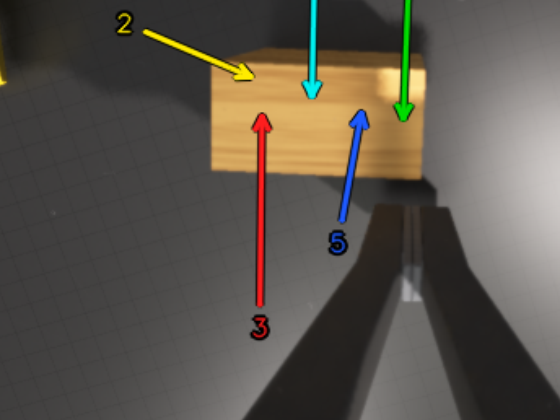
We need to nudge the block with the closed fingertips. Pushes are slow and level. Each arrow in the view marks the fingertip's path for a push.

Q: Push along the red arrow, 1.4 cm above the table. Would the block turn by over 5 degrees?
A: Yes
